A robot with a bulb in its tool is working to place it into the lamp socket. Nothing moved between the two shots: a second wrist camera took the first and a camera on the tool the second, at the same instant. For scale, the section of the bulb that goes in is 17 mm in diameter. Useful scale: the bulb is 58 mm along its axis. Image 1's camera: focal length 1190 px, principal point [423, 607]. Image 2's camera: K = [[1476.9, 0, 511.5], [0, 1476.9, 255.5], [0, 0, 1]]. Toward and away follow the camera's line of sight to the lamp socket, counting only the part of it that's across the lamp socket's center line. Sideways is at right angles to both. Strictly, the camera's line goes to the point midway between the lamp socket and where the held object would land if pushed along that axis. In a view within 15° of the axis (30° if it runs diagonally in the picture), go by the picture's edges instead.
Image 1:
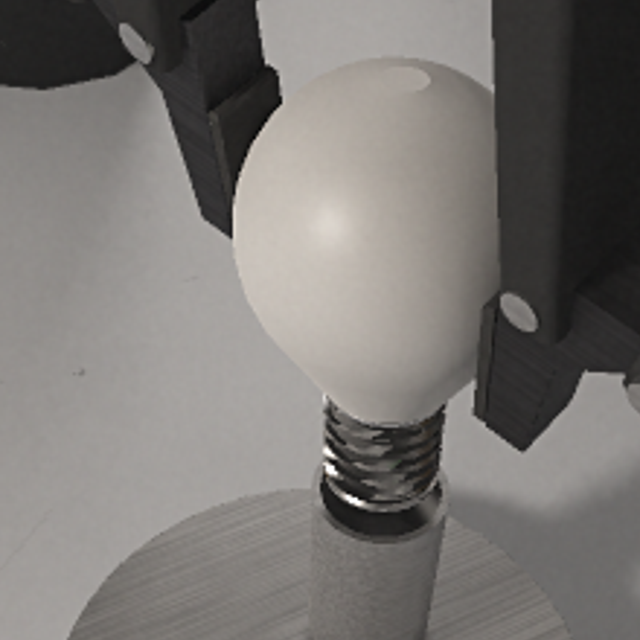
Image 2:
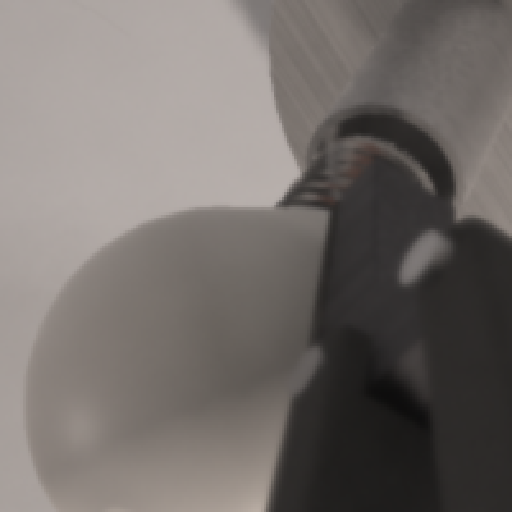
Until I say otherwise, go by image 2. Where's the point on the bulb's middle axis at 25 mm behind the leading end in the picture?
[285, 315]
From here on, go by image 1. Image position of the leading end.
[381, 472]
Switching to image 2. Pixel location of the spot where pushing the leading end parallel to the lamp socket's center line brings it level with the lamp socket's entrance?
[383, 179]
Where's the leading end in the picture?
[375, 193]
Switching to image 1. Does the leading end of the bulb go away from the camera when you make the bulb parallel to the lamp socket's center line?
yes
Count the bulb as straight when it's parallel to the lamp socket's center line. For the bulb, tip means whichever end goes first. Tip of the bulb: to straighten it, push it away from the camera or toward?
Away
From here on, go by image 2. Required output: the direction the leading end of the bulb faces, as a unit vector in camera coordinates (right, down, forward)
[0.31, -0.55, 0.77]
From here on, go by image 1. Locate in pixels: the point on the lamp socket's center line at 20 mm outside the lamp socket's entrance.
[391, 392]
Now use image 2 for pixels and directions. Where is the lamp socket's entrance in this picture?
[385, 177]
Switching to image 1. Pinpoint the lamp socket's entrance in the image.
[381, 488]
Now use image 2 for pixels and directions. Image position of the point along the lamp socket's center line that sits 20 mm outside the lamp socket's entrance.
[332, 269]
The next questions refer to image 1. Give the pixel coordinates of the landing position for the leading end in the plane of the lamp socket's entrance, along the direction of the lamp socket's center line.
[379, 487]
